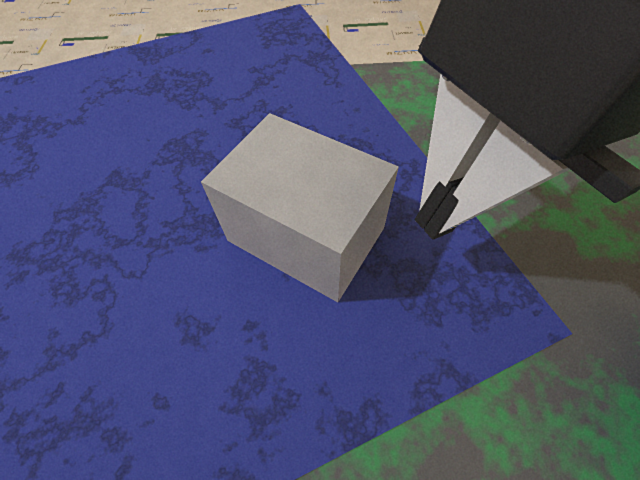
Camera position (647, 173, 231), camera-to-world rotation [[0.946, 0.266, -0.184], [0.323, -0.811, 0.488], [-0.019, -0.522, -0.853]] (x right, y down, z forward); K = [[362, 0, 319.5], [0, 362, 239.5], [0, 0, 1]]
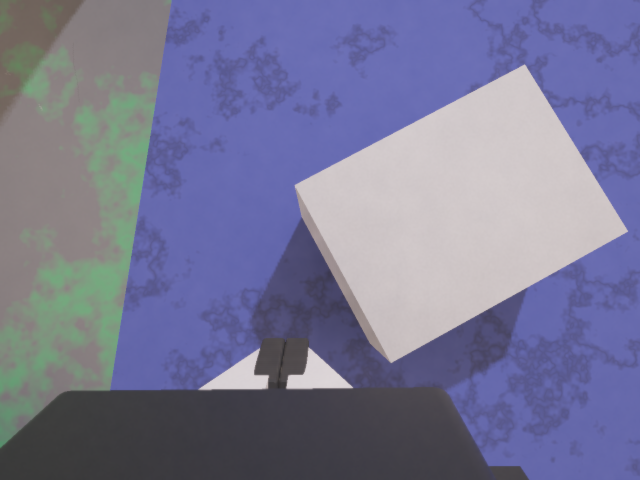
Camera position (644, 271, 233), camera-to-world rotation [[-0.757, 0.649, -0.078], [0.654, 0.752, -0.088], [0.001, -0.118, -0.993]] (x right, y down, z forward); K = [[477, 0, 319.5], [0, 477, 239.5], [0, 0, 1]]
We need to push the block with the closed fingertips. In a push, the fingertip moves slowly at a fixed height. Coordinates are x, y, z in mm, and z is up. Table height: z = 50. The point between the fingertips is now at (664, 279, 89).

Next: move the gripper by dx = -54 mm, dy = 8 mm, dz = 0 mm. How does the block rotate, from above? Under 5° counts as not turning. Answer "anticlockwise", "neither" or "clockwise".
anticlockwise
